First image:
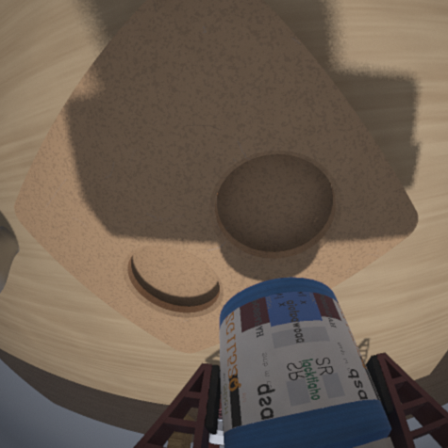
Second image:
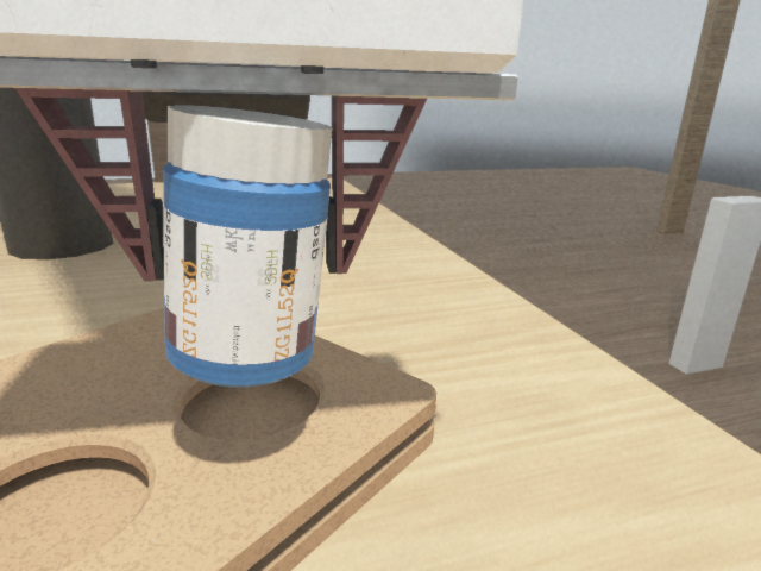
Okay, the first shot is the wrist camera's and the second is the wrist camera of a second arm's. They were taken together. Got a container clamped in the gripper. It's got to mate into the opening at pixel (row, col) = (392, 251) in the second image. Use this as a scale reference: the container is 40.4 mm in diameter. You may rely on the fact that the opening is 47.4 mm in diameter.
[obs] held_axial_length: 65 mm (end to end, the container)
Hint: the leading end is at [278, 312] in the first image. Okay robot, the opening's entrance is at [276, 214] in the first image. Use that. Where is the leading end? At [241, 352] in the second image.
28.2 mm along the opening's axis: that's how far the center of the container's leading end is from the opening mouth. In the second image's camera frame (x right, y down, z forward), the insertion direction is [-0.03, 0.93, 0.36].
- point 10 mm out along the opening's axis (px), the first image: [278, 229]
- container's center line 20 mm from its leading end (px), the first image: [289, 362]
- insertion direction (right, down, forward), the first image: [0.01, -0.35, 0.94]
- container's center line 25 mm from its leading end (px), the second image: [245, 270]
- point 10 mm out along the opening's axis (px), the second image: [249, 367]
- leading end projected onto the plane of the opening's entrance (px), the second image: [248, 434]
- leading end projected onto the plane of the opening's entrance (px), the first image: [274, 261]
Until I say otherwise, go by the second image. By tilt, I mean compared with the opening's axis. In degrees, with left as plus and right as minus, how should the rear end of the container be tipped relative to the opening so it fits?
+6.2°
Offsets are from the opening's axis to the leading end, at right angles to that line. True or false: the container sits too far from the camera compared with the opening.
False
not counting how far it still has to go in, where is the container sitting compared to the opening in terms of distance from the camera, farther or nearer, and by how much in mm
nearer, 23.3 mm
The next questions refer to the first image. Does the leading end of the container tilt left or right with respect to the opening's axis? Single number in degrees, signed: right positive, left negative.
-6.2
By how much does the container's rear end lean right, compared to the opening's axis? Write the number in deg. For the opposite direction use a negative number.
6.2
